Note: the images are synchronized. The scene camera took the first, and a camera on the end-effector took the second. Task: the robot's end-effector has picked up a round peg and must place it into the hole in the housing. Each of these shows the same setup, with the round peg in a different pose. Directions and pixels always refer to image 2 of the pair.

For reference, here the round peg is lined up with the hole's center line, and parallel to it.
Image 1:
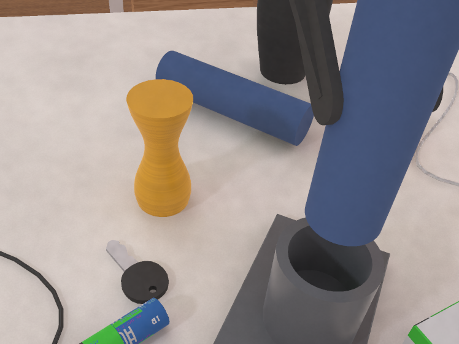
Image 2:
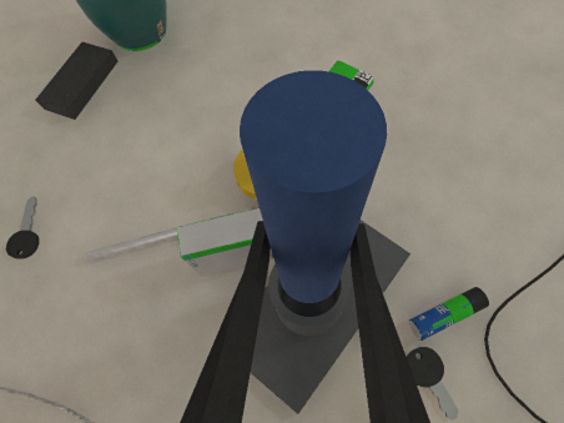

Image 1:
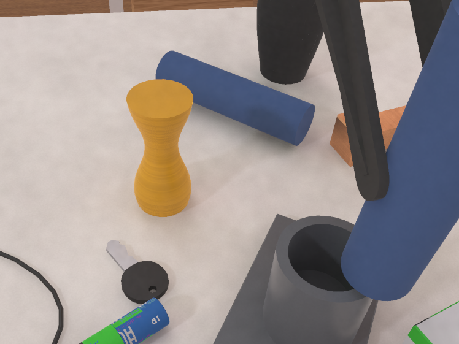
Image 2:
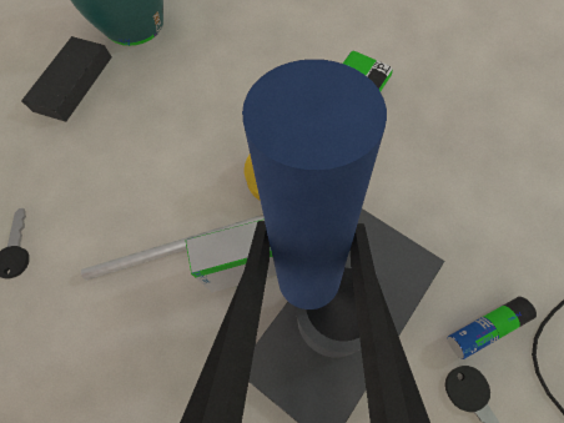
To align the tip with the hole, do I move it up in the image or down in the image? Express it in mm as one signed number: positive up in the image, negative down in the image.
-10.7
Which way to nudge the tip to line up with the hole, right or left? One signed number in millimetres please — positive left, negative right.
-15.1
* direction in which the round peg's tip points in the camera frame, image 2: [0.00, 0.44, 0.90]
